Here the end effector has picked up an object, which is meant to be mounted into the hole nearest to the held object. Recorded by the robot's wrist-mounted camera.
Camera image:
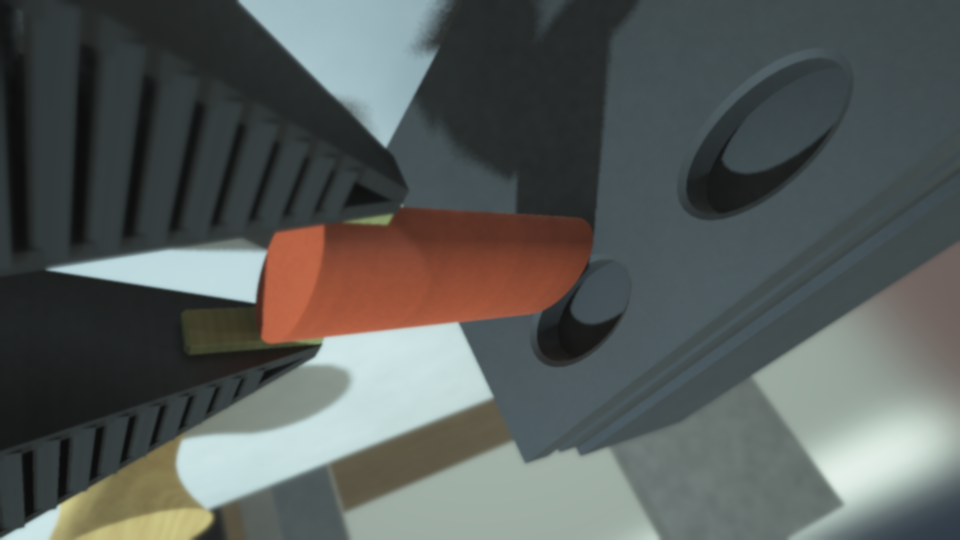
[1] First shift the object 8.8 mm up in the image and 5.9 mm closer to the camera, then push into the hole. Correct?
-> No. That move goes the wrong way. Swing the object's rear end 2.8 deg farther from the camera, pivoting on its tip. Move the object 8.8 mm down in the image and 5.9 mm closer to the camera. Then guide it straight in.
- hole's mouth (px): (576, 312)
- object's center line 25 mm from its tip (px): (449, 271)
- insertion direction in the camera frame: [0.77, -0.01, 0.64]
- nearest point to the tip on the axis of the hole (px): (573, 312)
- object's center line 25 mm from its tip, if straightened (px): (444, 269)
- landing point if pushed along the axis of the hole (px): (550, 267)
